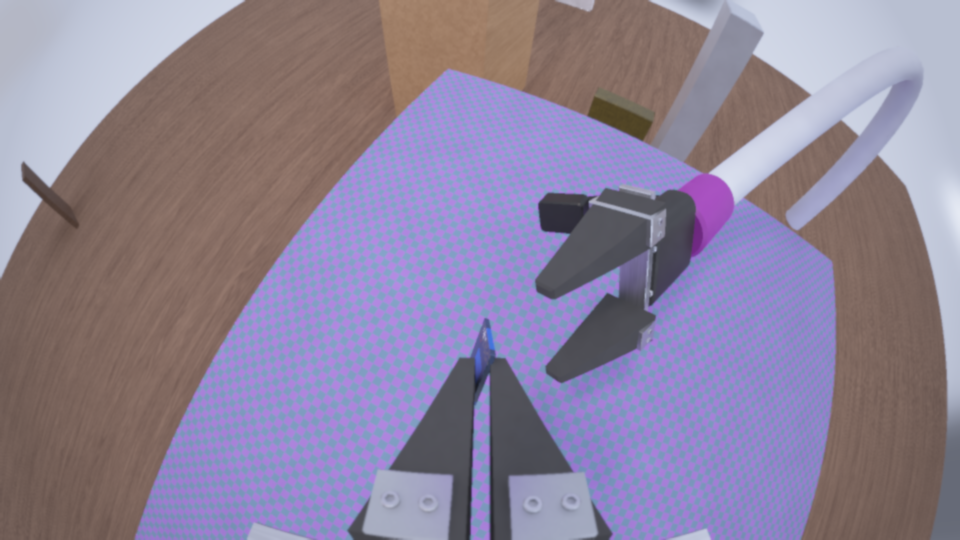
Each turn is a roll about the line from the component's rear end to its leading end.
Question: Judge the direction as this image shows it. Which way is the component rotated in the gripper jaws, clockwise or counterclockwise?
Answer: clockwise

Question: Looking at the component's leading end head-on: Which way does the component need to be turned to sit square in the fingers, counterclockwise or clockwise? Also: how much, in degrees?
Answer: 18 degrees clockwise

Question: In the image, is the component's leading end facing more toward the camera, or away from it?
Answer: away

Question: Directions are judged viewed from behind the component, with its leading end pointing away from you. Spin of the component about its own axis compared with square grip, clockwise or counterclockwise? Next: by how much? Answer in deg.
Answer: 18 degrees clockwise

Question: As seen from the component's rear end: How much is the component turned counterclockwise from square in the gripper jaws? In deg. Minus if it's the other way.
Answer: -18
